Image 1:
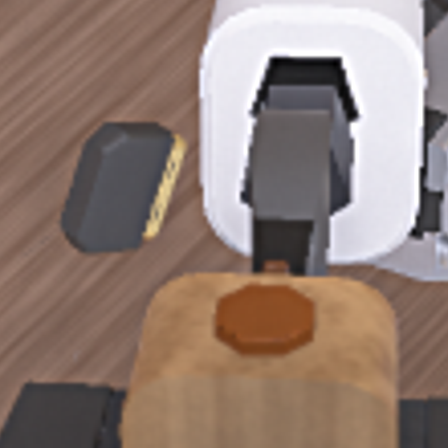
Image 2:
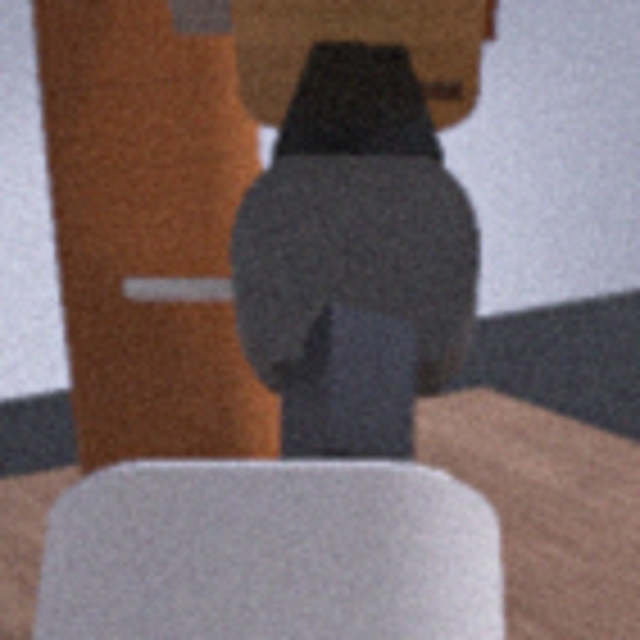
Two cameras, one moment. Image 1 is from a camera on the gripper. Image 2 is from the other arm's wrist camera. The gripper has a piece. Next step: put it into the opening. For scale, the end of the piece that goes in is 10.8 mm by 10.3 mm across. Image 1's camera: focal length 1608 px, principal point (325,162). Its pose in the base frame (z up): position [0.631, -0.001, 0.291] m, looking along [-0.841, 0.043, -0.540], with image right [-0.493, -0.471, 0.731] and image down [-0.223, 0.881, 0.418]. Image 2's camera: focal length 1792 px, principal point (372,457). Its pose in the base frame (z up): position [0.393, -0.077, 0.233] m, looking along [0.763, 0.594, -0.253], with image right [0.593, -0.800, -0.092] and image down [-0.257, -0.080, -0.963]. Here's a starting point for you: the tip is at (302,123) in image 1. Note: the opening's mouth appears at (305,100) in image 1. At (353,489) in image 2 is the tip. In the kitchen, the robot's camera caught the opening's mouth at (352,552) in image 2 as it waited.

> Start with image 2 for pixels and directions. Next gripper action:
It's lined up and straight, so slide it straight in.
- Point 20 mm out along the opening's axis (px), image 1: (294,193)
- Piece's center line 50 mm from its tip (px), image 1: (268,422)
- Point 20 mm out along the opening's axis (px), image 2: (355,335)
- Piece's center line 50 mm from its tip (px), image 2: (359,27)
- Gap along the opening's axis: 5 mm
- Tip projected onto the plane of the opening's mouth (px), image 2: (352,552)
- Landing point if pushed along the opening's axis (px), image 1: (305,100)
